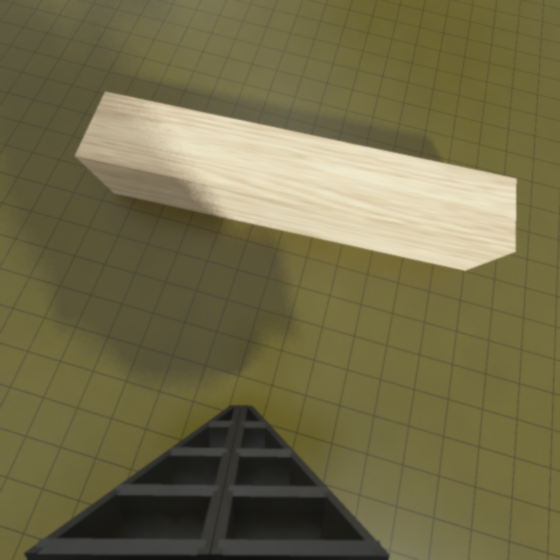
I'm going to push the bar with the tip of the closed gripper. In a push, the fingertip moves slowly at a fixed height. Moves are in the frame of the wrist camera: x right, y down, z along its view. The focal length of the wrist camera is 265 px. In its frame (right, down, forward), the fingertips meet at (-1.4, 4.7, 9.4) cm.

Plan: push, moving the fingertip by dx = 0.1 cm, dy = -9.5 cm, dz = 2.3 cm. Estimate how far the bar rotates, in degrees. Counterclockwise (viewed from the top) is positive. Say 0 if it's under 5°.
-16
